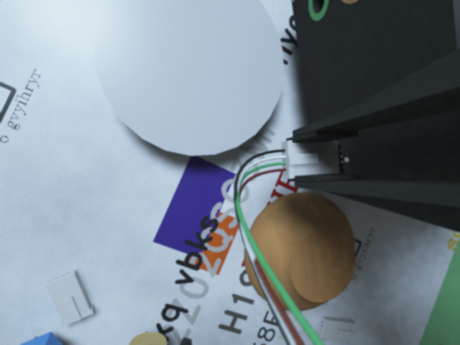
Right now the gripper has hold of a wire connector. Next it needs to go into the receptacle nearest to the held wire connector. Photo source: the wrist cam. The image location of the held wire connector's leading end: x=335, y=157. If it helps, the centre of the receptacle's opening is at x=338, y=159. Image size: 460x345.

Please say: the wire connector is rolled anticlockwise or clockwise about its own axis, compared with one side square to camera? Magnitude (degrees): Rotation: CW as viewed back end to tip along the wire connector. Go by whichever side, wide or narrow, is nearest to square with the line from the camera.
2 deg anticlockwise
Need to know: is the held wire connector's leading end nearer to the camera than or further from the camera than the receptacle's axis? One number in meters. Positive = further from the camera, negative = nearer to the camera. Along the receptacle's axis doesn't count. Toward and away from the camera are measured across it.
-0.0074
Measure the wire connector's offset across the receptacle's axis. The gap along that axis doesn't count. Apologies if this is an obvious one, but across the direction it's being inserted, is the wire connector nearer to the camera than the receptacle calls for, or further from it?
nearer
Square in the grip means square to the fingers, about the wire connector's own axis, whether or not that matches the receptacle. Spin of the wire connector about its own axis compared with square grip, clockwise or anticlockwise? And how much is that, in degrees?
0 deg
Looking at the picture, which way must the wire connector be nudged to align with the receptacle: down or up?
Down
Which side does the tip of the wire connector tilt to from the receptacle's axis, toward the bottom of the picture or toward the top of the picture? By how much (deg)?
7 deg down
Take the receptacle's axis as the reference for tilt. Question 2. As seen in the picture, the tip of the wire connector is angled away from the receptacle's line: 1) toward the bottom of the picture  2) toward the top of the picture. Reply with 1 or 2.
1
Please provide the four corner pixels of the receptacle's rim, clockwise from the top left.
x=333, y=145, x=340, y=144, x=344, y=174, x=337, y=173
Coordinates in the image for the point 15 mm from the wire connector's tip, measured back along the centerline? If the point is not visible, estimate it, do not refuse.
x=302, y=159
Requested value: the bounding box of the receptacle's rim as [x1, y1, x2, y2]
[333, 144, 344, 174]
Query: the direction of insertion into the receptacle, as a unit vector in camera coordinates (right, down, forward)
[0.95, -0.19, 0.25]
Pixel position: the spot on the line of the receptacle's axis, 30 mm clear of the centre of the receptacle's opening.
x=277, y=172
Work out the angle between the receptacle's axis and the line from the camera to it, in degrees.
54
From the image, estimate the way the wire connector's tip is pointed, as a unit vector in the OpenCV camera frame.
[0.96, -0.06, 0.26]
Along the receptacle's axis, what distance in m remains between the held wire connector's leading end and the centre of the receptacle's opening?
0.0068 m
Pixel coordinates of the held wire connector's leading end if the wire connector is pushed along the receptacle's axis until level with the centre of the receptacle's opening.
x=349, y=154
